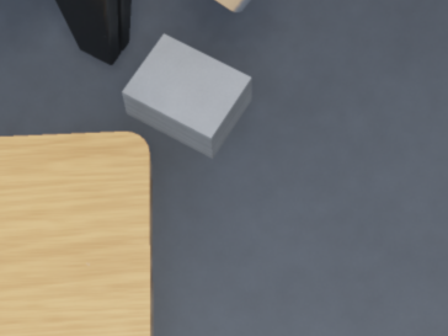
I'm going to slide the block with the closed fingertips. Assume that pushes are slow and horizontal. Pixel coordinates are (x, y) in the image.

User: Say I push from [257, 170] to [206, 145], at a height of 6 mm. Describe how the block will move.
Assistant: It slides, and turns clockwise by about 10° (seen from above).
